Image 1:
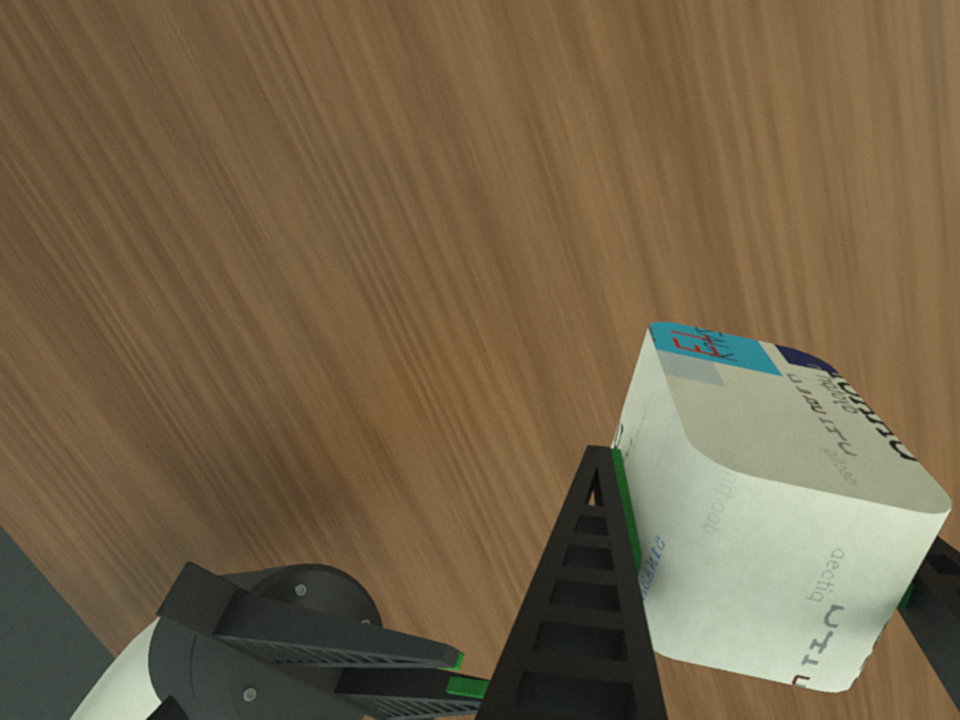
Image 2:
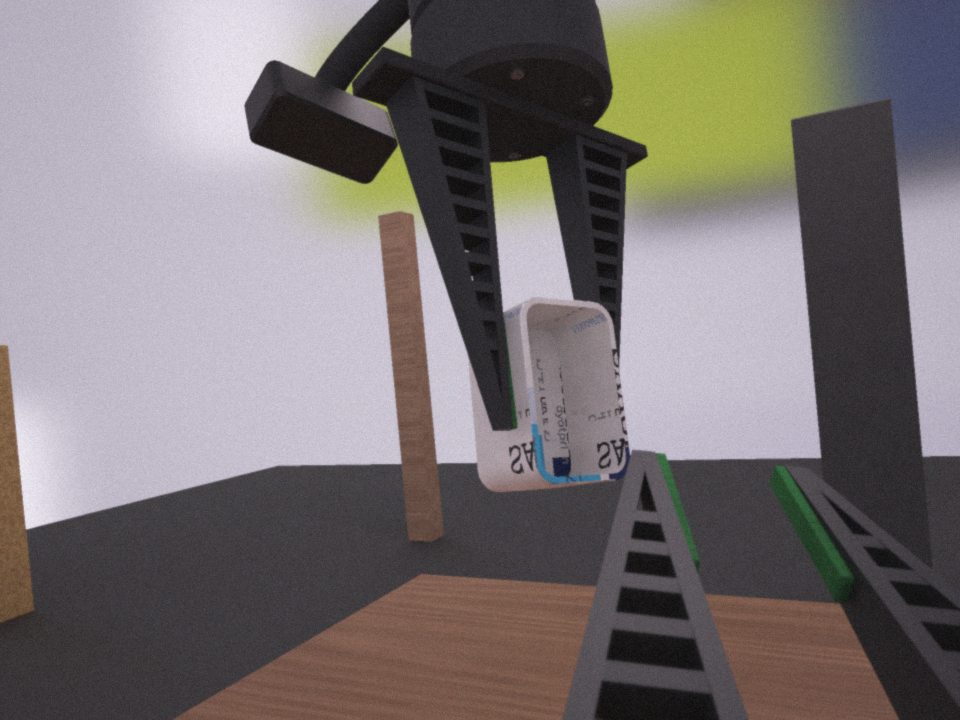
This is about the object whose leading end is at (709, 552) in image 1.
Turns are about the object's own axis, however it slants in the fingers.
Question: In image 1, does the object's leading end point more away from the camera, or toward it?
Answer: Away
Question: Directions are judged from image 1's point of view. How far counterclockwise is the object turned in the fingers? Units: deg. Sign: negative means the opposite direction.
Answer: 0
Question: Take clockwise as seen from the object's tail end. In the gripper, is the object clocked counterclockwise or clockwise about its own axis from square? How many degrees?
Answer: 0°
